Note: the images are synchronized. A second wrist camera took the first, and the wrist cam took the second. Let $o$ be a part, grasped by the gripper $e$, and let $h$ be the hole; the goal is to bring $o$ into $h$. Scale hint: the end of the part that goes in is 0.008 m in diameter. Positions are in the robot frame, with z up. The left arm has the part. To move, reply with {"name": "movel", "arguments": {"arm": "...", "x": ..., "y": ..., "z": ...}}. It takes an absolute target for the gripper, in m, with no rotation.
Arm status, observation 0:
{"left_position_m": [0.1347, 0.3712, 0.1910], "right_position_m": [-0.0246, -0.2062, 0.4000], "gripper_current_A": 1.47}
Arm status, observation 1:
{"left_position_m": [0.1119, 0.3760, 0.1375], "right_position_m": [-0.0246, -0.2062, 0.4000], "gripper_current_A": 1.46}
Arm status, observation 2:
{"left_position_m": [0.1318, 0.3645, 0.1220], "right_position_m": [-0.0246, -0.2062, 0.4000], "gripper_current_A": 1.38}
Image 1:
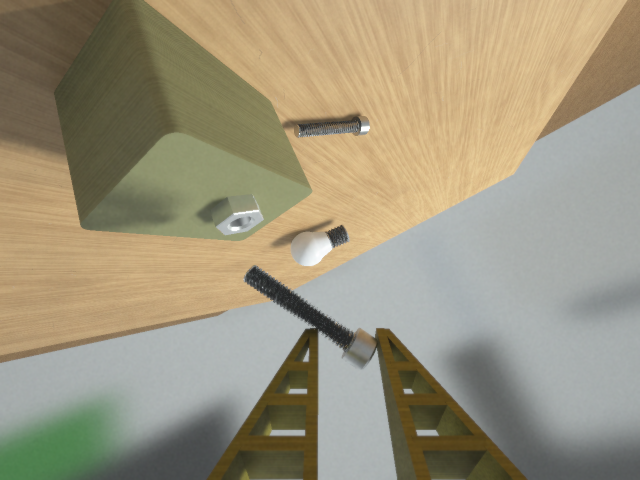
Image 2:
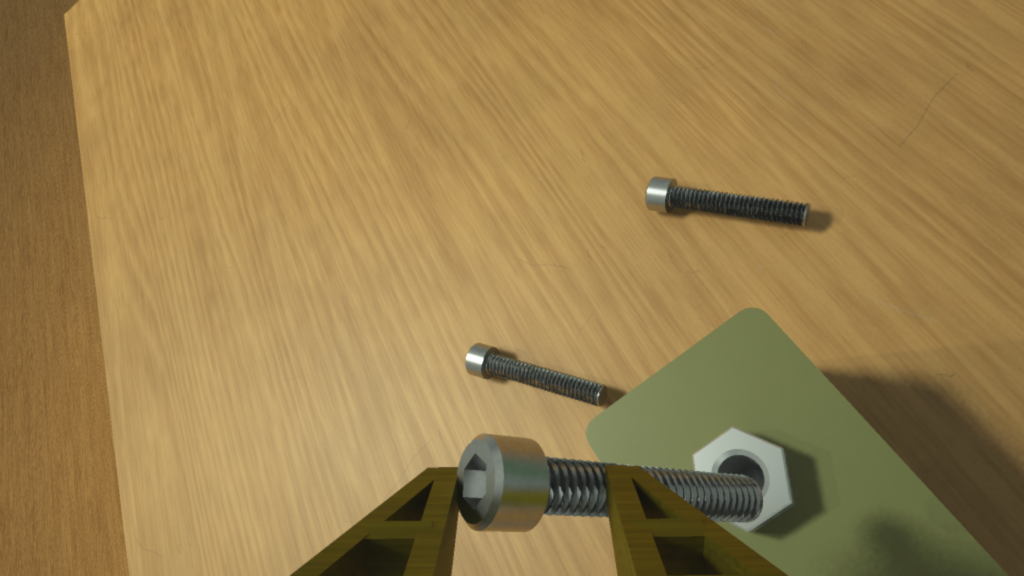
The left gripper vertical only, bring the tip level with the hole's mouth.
{"name": "movel", "arguments": {"arm": "left", "x": 0.1318, "y": 0.3645, "z": 0.0993}}
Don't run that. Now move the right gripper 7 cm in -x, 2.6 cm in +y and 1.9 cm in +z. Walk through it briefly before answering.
Now at [-0.0246, -0.2062, 0.4000]
Move by [-0.0700, 0.0260, 0.0190]
x: -0.0246 - 0.0700 = -0.0946
y: -0.2062 + 0.0260 = -0.1802
z: 0.4000 + 0.0190 = 0.4190
Answer: {"name": "movel", "arguments": {"arm": "right", "x": -0.0946, "y": -0.1802, "z": 0.4190}}
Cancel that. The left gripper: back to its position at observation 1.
{"name": "movel", "arguments": {"arm": "left", "x": 0.1119, "y": 0.3760, "z": 0.1375}}
